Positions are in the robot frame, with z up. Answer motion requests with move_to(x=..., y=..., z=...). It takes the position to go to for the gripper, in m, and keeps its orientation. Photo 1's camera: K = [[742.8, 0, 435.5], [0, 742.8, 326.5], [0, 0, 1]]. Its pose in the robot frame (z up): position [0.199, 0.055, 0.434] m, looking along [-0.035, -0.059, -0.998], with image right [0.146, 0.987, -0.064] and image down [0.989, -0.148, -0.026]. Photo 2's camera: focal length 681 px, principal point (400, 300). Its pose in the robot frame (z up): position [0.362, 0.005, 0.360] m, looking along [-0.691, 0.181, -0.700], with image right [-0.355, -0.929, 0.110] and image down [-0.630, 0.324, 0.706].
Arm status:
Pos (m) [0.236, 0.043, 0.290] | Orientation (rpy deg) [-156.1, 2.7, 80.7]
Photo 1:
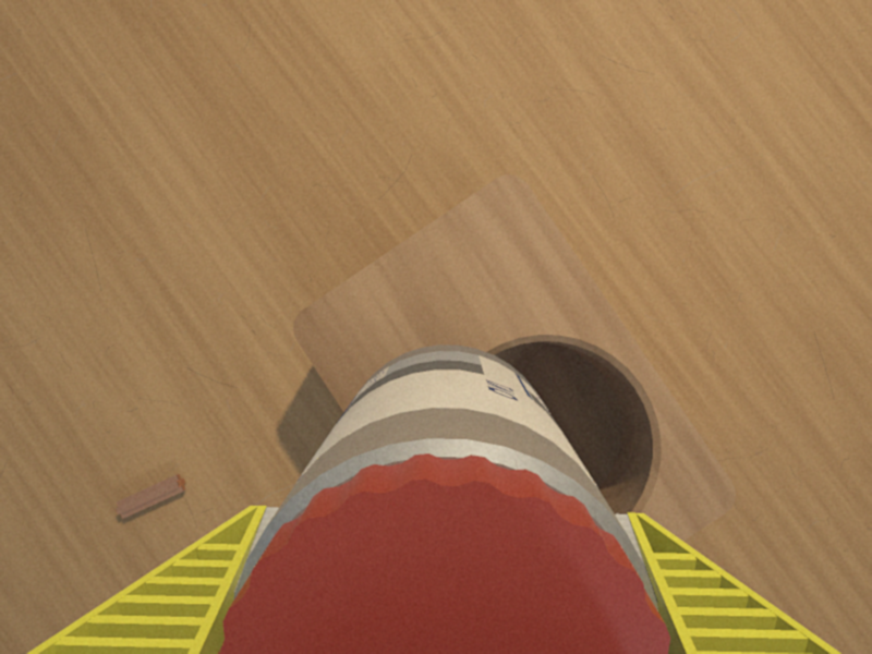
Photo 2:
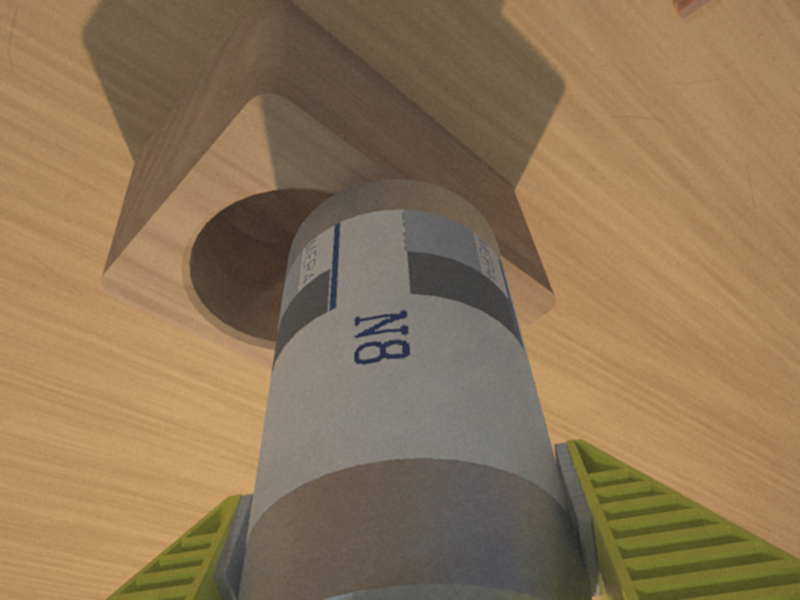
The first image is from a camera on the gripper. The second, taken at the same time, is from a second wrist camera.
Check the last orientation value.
[-156.1, 2.7, 80.7]

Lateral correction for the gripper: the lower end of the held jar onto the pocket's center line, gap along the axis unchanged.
move_to(x=0.241, y=0.073, z=0.290)

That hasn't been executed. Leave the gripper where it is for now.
move_to(x=0.236, y=0.043, z=0.290)
